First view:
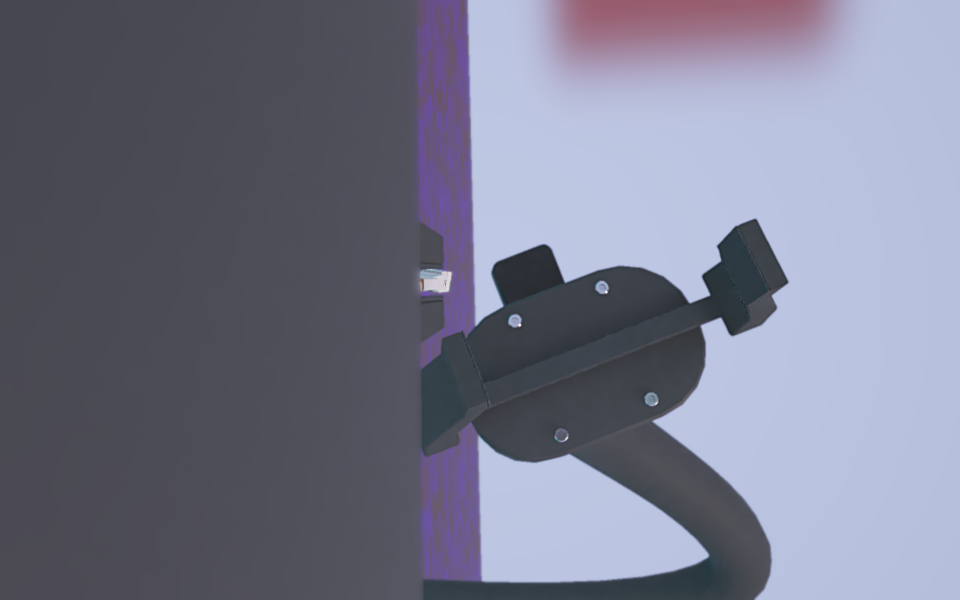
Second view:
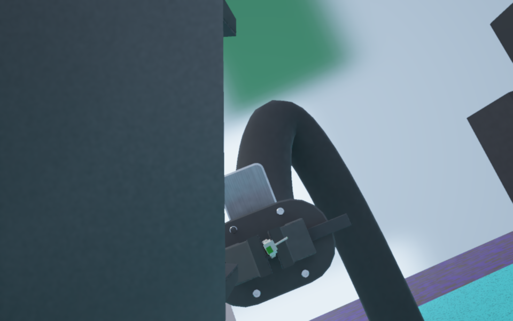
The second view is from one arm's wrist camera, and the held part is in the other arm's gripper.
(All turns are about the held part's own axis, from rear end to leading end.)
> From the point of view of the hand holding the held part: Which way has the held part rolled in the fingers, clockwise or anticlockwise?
Clockwise
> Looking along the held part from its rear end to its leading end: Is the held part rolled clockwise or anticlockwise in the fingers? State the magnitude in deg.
Clockwise, 8.9 degrees
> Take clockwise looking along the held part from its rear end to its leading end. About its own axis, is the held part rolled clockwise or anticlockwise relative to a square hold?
Clockwise
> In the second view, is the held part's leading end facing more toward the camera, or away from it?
Toward
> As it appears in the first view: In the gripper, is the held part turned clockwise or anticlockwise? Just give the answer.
Clockwise
